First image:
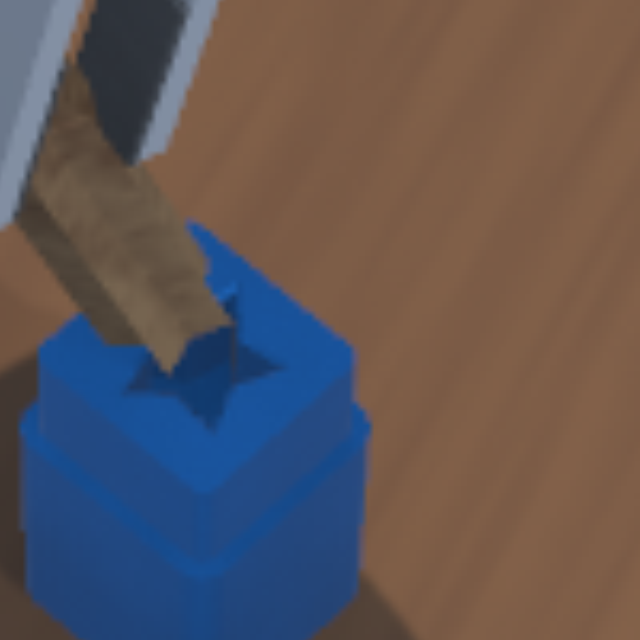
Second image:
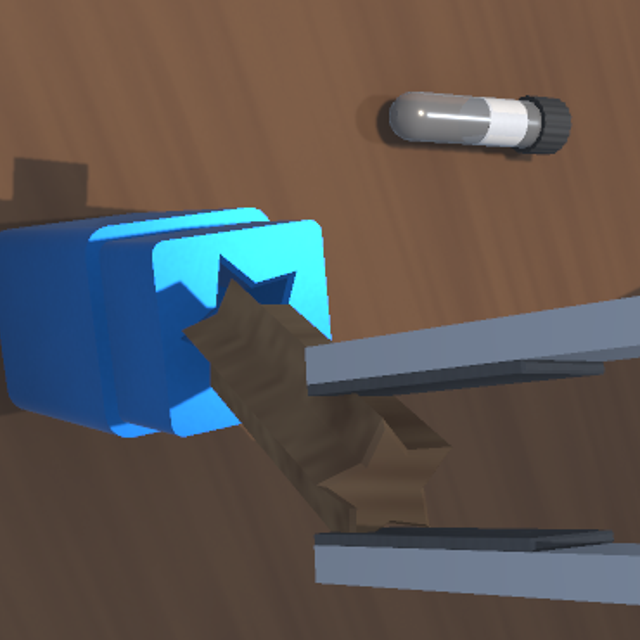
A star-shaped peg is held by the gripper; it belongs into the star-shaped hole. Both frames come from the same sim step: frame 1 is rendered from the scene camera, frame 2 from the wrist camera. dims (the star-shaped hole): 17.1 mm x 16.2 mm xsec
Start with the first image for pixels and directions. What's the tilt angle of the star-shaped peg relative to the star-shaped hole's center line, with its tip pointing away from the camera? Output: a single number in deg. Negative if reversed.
+2
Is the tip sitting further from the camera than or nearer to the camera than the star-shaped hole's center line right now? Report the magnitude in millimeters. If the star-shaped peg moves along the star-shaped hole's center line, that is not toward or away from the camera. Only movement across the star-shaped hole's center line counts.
3 mm further
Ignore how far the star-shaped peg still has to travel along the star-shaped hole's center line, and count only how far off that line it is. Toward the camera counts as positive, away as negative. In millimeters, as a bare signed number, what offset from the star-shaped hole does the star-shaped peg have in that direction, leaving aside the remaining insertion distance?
-3
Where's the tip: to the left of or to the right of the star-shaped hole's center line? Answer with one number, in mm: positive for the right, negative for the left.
-3
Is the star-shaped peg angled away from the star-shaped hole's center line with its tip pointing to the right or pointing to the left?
right
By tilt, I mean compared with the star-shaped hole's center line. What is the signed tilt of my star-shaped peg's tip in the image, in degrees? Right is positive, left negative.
20°
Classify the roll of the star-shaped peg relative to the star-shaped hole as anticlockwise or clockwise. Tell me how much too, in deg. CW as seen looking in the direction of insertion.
11° clockwise
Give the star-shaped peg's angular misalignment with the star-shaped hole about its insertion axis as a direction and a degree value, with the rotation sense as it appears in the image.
clockwise 11 deg
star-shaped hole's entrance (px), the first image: [196, 355]
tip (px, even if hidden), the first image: [170, 316]
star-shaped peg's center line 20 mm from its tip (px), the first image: [104, 224]
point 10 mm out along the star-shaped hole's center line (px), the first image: [197, 304]
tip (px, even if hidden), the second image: [236, 332]
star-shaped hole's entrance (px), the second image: [248, 326]
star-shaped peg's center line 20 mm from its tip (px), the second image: [297, 395]
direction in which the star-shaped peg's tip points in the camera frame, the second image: [-0.32, -0.41, 0.86]
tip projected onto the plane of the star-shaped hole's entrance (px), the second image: [222, 331]
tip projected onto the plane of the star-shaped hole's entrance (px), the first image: [170, 333]
